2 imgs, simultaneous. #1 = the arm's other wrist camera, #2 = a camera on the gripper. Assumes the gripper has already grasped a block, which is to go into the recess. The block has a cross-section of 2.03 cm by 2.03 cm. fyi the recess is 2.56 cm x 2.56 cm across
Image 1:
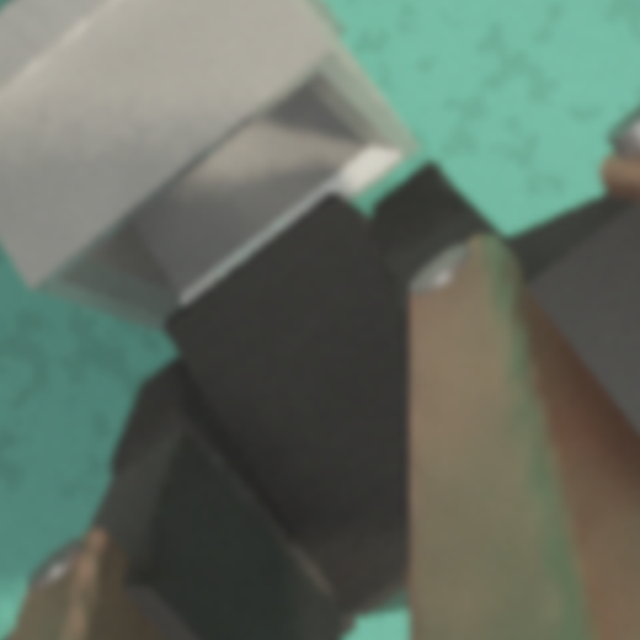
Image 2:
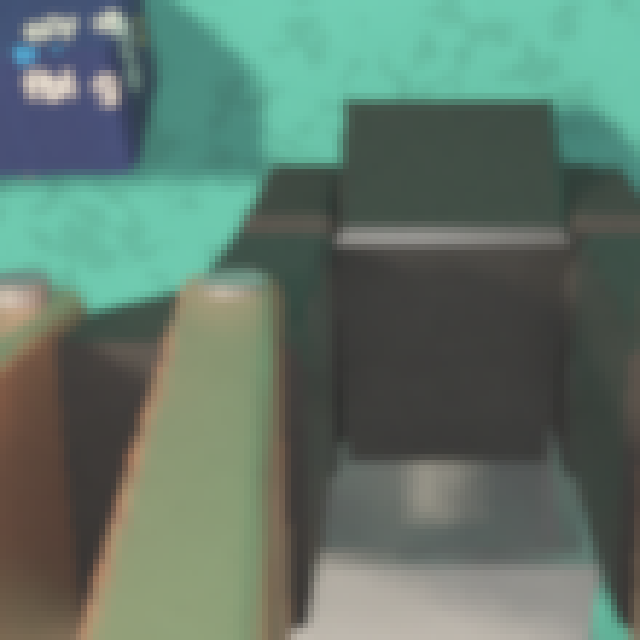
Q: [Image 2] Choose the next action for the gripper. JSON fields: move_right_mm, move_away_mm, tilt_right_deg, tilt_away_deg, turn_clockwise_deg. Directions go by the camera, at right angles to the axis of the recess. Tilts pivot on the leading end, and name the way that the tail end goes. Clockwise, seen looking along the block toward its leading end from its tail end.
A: {"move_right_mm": -0.6, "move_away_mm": -1.2, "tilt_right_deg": 0, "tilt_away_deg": 0, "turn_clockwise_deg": 0}
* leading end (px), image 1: (280,272)
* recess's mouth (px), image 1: (243,212)
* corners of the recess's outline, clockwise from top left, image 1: (83,269), (307,91), (382,161), (191,311)
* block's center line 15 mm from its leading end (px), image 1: (367,398)
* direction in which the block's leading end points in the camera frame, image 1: [-0.55, -0.79, 0.29]
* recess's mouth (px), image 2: (437,441)
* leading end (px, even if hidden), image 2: (444,393)
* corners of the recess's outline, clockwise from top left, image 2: (325,355), (545,355), (561,536), (316,536)
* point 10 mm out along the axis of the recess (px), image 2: (438,381)
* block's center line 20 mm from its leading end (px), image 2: (448,258)
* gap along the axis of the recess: 6.7 mm
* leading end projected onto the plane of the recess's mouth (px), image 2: (442,433)
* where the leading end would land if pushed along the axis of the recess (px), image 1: (242,218)
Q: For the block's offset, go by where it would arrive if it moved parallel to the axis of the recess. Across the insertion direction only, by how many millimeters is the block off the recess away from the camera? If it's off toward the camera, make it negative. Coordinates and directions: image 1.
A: +1.3 mm
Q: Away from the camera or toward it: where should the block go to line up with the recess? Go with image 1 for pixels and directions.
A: Toward it
